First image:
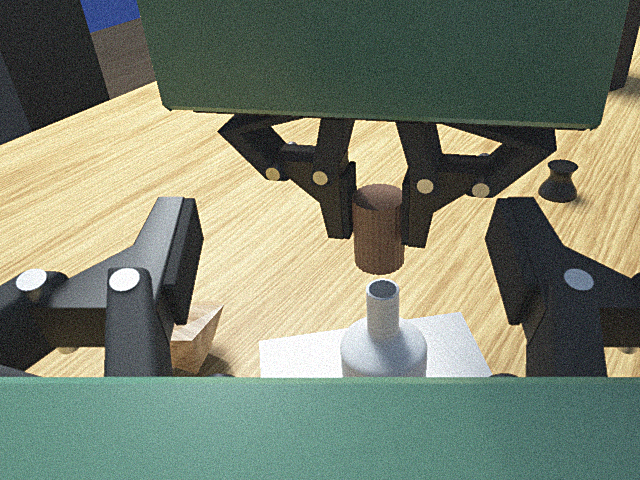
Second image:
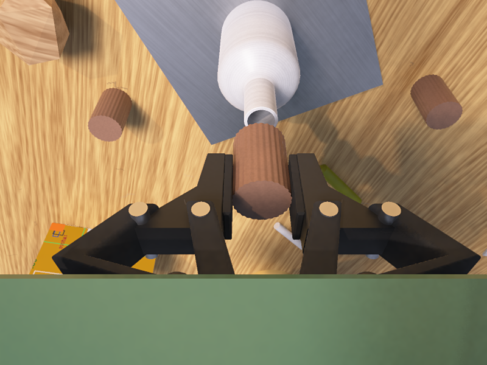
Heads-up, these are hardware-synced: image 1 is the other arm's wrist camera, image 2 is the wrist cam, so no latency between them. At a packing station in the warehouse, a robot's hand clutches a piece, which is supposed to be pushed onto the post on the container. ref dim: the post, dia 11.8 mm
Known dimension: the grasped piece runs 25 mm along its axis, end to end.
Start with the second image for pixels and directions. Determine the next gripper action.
Shift the piece 1.0 mm to the right. Then push it straight on.
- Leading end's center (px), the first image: [379, 259]
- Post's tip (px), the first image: [382, 288]
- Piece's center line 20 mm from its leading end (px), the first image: [378, 209]
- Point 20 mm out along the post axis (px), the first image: [382, 241]
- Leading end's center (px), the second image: [259, 143]
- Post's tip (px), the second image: [261, 121]
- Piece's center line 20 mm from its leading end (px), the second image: [261, 188]
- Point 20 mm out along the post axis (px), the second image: [263, 160]
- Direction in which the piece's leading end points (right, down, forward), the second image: [0.00, -0.72, 0.69]
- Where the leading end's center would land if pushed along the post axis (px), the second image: [258, 120]
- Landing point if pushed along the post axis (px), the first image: [379, 287]

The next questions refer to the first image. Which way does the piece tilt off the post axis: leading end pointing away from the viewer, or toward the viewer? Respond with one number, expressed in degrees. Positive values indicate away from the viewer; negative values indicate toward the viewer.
0

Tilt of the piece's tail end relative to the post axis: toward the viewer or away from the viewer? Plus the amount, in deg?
0°
